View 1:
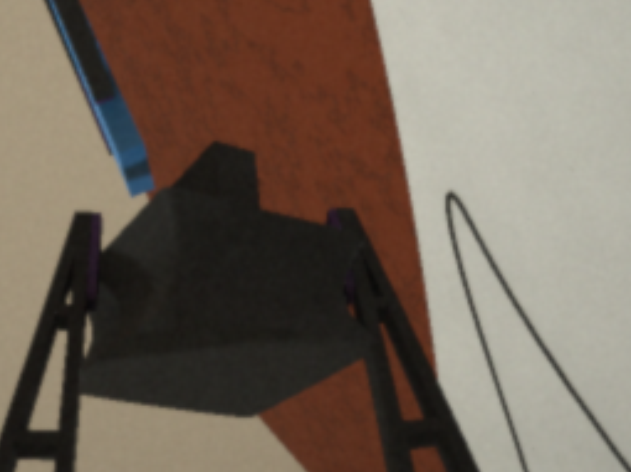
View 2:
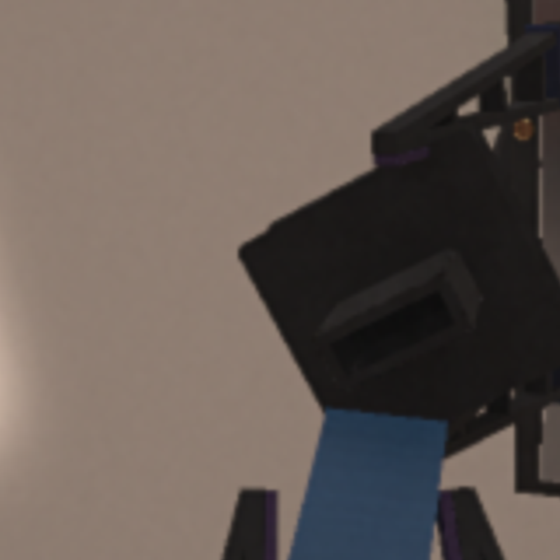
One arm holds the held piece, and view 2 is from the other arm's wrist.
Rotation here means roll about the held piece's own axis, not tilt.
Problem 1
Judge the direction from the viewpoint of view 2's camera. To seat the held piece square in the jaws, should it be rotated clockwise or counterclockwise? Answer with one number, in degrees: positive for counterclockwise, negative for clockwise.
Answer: -26
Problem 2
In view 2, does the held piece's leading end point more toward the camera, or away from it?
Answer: Toward
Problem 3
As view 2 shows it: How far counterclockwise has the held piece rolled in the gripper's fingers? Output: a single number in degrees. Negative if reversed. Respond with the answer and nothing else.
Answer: 26
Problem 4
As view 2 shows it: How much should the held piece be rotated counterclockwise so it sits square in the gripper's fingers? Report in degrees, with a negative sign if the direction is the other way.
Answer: -26
